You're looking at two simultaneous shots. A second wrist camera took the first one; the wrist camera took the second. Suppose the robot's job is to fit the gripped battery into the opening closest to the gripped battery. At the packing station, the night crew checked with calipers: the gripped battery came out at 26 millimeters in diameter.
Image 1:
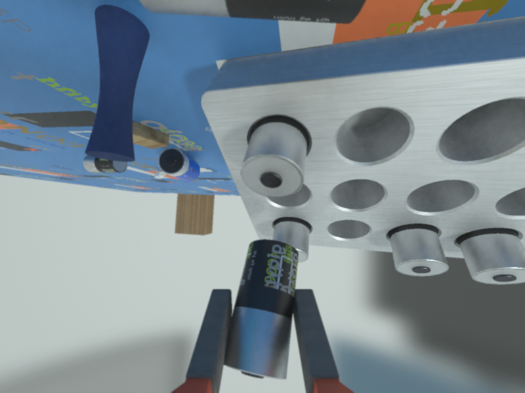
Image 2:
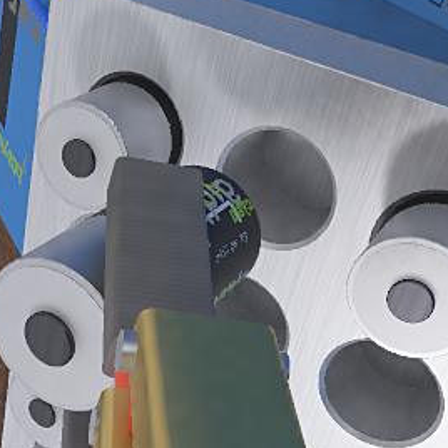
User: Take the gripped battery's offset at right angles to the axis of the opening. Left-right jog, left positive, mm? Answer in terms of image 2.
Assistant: -1.0 mm
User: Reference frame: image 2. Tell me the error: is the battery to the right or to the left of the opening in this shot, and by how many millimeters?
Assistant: To the left, 1.0 millimeters
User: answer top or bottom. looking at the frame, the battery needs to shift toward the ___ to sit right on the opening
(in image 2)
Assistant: bottom
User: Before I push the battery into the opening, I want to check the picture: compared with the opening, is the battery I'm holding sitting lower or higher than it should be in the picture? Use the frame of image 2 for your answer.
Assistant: higher
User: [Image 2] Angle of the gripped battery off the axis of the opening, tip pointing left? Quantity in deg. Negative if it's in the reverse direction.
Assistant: 0
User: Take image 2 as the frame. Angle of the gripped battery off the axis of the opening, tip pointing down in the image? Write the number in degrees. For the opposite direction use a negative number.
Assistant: 1
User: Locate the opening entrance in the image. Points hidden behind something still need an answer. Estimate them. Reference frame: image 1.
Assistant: (286, 195)
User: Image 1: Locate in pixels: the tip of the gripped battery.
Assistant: (273, 250)
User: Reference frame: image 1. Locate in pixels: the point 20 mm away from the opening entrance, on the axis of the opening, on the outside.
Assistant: (282, 223)
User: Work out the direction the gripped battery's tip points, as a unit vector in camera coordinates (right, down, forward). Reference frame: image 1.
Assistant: [0.19, -0.79, 0.58]
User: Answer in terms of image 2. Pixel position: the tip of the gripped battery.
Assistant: (201, 228)
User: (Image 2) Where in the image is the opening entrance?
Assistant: (273, 190)
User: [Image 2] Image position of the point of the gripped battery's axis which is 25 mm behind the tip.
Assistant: (136, 275)
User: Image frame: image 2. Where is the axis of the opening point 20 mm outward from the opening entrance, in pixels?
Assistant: (236, 219)
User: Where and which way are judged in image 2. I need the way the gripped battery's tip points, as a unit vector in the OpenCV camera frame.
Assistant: [0.52, -0.38, 0.76]
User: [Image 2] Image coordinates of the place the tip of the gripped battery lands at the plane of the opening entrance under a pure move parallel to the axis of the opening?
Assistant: (270, 175)
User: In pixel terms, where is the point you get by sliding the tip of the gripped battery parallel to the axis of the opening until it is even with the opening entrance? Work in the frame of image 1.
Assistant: (281, 196)
